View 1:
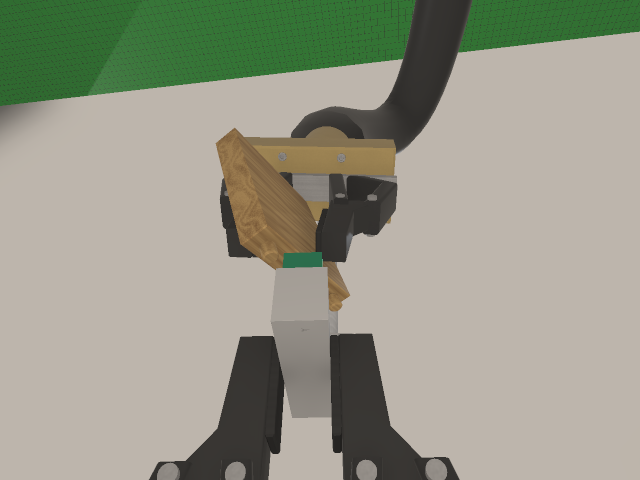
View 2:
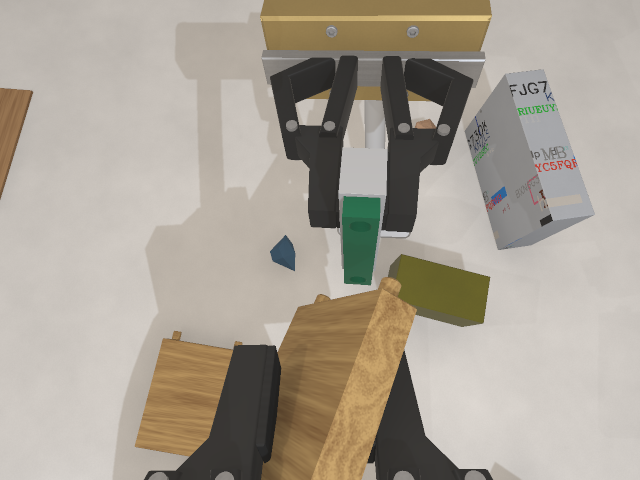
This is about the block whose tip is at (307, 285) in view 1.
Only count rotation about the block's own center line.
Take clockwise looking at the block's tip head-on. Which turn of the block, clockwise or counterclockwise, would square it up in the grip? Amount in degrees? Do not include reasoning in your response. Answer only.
clockwise, 31°
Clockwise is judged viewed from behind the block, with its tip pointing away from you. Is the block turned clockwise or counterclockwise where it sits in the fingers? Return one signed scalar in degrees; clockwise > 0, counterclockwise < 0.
31
